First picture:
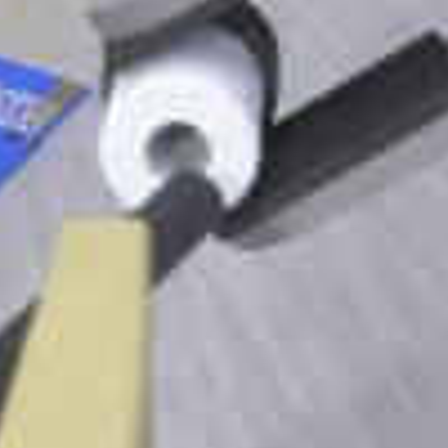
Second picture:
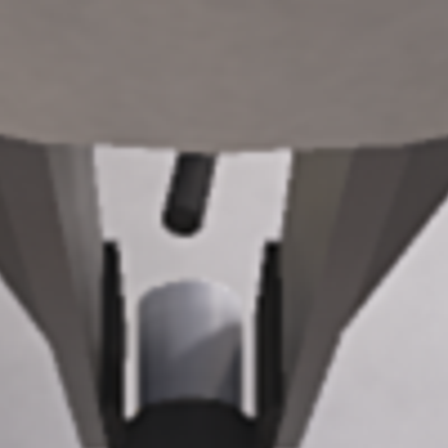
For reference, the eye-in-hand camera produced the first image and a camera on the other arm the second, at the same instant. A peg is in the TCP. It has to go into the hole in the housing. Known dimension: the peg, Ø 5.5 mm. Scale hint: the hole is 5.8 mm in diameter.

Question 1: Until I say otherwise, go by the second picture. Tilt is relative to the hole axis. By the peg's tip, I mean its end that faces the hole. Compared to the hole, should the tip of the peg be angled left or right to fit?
Right.

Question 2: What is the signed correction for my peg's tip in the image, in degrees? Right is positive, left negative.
9°

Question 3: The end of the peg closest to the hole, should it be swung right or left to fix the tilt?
It should be swung right.

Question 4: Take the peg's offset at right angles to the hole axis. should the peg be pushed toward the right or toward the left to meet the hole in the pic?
toward the right

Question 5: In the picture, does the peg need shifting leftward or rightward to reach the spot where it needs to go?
It needs shifting rightward.

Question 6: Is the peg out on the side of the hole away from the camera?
No

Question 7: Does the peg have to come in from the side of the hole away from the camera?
No

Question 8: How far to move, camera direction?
1.7 mm away from the camera.

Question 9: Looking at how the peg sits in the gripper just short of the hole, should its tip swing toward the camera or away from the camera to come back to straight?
Its tip should swing 15° away from the camera.

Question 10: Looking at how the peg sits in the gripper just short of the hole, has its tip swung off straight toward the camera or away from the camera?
Its tip has swung 15° toward the camera.

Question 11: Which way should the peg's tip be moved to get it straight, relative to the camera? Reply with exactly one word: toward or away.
away
